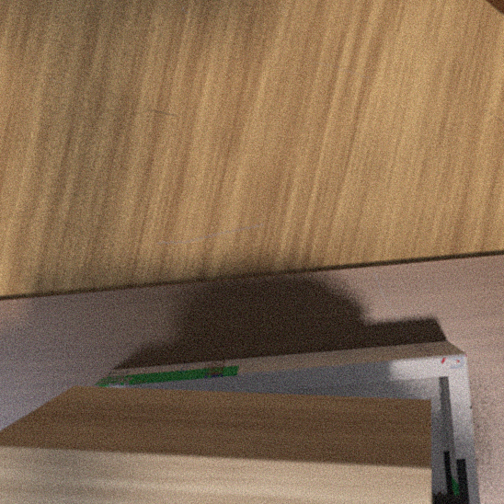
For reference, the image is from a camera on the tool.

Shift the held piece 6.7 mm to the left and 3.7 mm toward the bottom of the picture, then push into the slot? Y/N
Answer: No. That move goes the wrong way. Swing the held piece's rear end 9 degrees to the right and 3 degrees toward the top of the picture, pivoting on its leading end. Twist it 5 degrees anticlockwise, as seen from its rear end. Shift the held piece 6.7 mm to the right and 3.7 mm toward the bottom of the picture. Then push it straight in.
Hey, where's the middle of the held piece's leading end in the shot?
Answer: [246, 460]
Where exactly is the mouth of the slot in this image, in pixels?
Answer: [286, 456]
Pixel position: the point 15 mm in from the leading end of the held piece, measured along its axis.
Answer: [228, 488]
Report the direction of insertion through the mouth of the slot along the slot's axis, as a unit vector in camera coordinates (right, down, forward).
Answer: [0.06, -0.02, 1.00]
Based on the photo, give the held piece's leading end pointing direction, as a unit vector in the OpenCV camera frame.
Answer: [0.21, -0.07, 0.98]
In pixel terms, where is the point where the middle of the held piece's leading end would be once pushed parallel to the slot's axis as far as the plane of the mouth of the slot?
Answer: [249, 435]
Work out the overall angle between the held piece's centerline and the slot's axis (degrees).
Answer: 9
